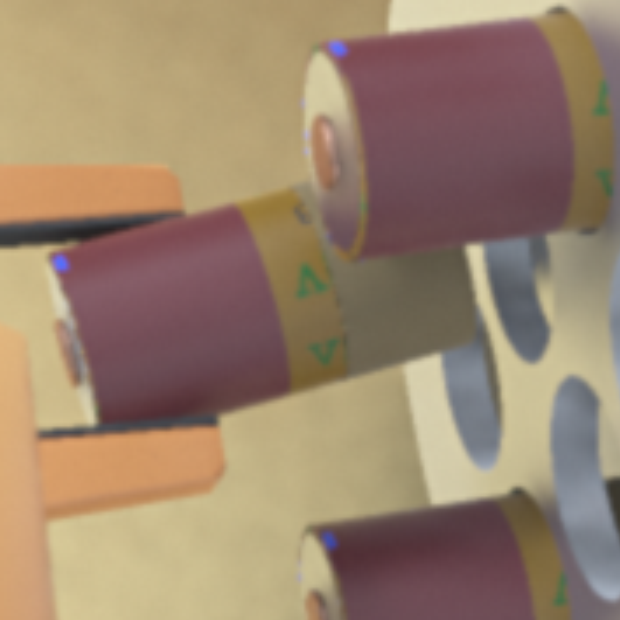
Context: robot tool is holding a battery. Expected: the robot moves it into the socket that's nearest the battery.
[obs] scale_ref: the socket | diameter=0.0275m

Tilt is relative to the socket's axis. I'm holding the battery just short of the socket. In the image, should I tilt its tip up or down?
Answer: Down
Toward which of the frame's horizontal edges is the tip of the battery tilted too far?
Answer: Toward the top edge
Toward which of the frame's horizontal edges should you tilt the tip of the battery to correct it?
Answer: Toward the bottom edge
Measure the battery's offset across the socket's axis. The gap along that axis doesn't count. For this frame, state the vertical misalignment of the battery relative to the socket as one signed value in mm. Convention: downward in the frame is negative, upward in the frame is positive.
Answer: +2.8 mm
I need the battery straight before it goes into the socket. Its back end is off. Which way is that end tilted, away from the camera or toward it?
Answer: Away from the camera.
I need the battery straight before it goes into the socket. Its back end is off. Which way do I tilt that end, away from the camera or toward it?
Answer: Toward the camera.
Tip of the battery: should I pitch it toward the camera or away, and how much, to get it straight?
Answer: Away, 3°
